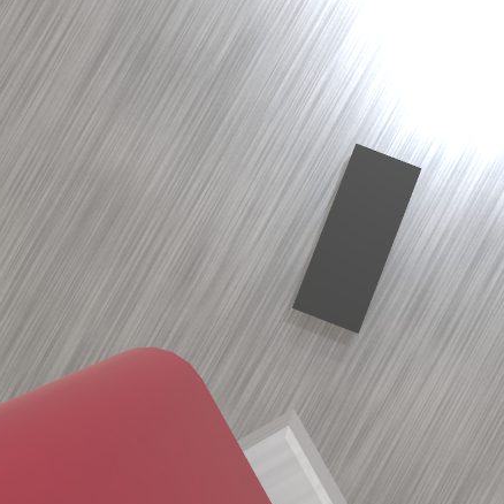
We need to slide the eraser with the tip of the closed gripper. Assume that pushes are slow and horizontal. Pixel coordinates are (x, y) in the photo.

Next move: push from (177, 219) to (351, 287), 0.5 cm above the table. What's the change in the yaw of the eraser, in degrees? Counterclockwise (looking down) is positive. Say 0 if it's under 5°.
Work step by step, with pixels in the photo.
In the photo, it goes mostly right.
The center of mass is at (356, 238).
The push's line passes below the center of mass.
Pushing right, below the center of mass, turns it counterclockwise.
Answer: 41
